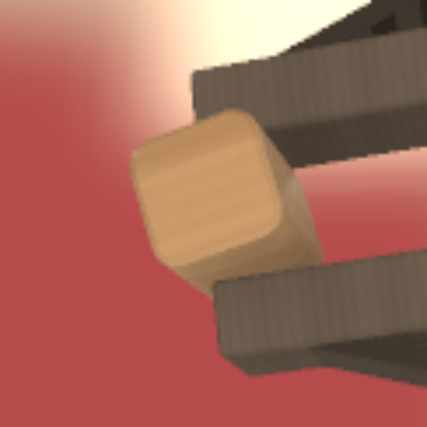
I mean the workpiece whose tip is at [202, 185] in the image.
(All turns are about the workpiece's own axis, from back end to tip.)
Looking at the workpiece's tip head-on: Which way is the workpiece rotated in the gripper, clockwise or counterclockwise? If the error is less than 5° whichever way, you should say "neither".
Counterclockwise
